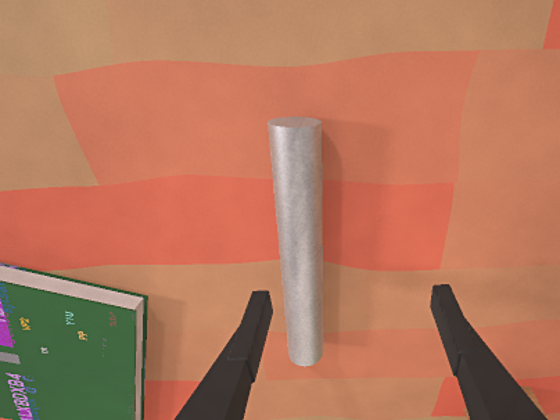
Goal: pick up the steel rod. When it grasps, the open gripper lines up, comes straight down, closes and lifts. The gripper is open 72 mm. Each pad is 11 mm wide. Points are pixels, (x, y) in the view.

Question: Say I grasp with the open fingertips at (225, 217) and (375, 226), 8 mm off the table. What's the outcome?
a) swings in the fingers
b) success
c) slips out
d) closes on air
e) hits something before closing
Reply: b
